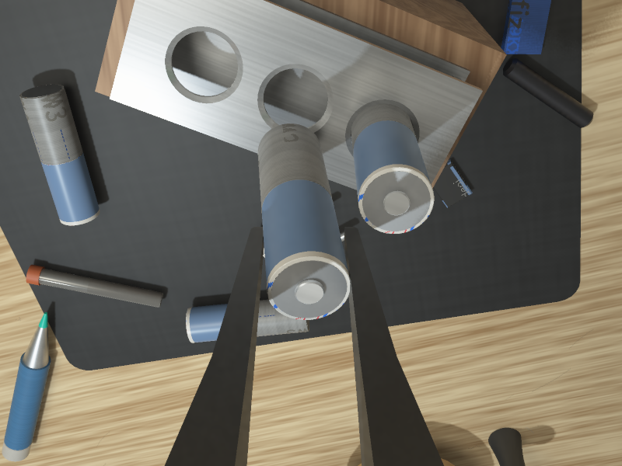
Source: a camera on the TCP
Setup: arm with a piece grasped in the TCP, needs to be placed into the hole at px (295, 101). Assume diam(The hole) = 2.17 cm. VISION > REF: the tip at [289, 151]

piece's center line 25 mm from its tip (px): [295, 192]
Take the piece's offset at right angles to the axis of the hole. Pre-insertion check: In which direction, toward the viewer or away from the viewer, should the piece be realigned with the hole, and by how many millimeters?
Toward the viewer, 14.5 mm
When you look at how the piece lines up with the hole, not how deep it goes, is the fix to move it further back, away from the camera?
No
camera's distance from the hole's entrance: 22.6 cm
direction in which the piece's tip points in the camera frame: [-0.10, -0.59, 0.80]
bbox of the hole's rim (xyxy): [263, 69, 328, 132]
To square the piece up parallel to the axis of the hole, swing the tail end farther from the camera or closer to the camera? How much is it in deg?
5 deg closer
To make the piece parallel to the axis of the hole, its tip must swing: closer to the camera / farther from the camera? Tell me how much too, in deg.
5 deg farther
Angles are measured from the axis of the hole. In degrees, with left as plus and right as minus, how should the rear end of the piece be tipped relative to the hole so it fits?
+7°
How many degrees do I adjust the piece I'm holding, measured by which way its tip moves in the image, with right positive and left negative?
7°
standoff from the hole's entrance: 8.1 mm
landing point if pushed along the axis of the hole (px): [290, 141]
